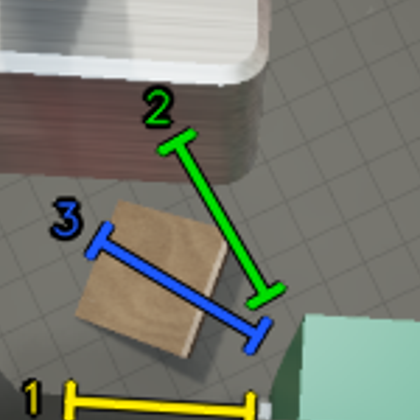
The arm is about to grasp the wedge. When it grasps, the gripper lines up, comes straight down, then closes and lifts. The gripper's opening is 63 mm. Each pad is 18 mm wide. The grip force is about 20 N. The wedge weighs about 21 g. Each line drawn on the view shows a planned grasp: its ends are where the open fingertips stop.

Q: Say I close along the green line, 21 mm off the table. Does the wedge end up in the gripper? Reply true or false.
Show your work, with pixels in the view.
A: Open fingertips: (176, 142) and (266, 296)
Way in: clear.
The fingers overlap it by 8 mm from their tips.
They meet a corner or a slope.
That's too steep for friction to hold.
Answer: false
